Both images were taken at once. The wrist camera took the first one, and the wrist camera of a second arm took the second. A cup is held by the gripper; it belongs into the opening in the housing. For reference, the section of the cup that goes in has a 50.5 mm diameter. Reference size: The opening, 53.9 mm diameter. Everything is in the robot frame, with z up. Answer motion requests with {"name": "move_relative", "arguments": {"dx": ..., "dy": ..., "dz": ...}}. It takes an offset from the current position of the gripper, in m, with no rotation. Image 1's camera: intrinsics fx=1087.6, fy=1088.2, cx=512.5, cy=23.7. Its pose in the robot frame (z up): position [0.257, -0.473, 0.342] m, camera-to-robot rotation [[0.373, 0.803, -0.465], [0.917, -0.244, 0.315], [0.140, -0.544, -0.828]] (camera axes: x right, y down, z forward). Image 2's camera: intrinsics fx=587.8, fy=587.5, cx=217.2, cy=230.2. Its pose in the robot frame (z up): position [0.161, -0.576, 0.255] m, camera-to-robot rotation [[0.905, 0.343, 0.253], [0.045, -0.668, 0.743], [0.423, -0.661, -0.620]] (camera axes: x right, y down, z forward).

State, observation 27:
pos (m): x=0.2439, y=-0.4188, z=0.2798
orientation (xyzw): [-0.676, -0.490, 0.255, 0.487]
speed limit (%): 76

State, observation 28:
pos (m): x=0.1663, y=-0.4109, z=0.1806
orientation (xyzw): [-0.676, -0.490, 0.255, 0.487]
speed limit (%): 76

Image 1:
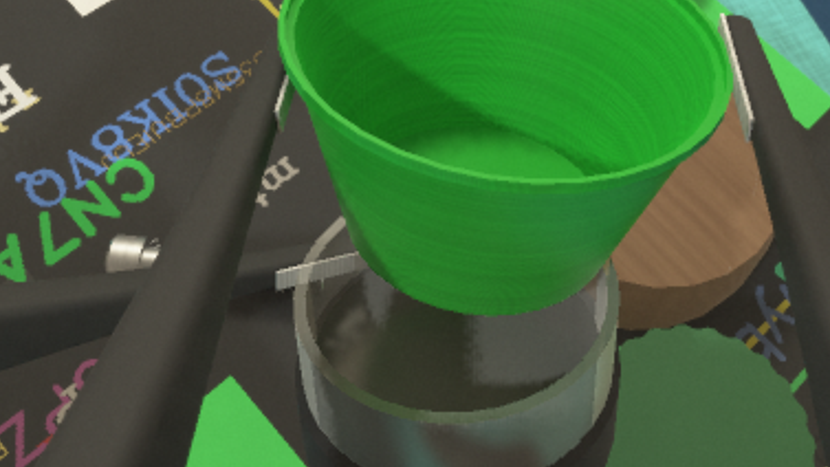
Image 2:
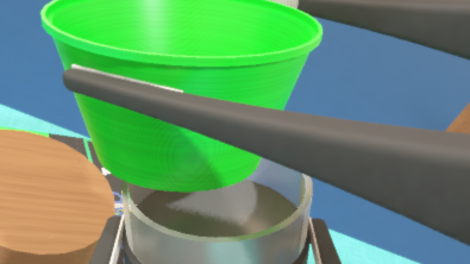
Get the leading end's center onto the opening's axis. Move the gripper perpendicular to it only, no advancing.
{"name": "move_relative", "arguments": {"dx": 0.0110, "dy": -0.0092, "dz": 0.0055}}

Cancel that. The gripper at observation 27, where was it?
x=0.2439, y=-0.4188, z=0.2798

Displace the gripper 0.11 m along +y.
{"name": "move_relative", "arguments": {"dx": 0.0000, "dy": 0.1100, "dz": 0.0000}}
